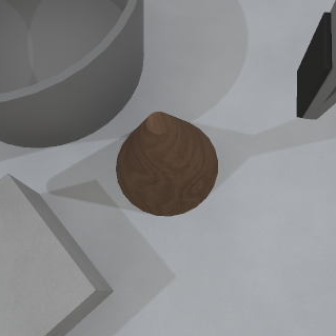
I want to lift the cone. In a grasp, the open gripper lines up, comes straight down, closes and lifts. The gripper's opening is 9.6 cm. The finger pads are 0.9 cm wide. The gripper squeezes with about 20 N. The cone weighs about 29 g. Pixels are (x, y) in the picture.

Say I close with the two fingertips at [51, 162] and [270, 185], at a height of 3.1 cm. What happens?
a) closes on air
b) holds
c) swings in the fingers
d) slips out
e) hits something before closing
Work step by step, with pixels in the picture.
Way in: clear.
The fingers overlap it by 1.4 cm from their tips.
They meet a corner or a slope.
That's too steep for friction to hold.
Answer: d
